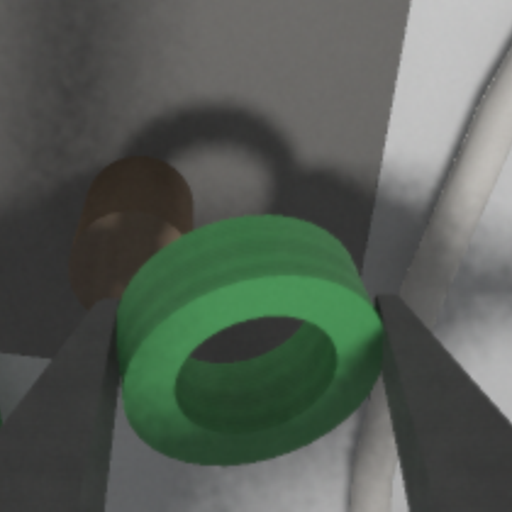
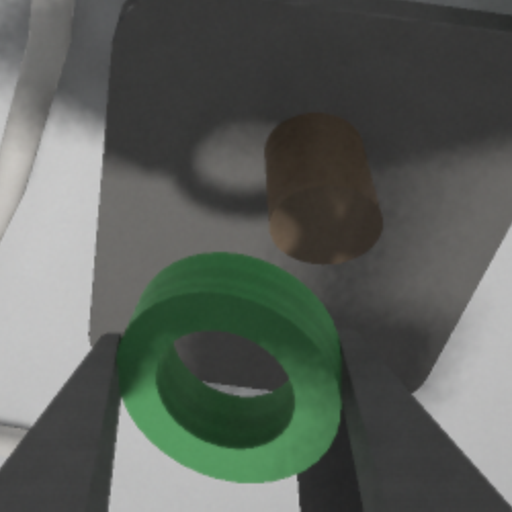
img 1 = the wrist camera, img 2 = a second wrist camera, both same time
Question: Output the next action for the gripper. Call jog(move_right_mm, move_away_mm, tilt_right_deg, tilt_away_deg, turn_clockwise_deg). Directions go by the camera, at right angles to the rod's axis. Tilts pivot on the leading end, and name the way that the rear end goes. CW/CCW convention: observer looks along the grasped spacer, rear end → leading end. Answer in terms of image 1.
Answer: jog(-13.4, 5.6, -10, -15, 0)
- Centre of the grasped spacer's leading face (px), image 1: (239, 309)
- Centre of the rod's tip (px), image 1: (130, 269)
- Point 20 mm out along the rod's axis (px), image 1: (115, 377)
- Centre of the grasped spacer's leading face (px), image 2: (234, 342)
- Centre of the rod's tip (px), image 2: (325, 226)
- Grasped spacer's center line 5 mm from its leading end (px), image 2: (228, 370)
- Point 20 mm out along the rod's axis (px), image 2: (346, 353)
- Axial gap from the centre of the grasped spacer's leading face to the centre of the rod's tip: 15.8 mm
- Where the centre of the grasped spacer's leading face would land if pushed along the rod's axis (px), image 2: (234, 247)
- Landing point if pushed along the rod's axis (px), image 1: (232, 233)
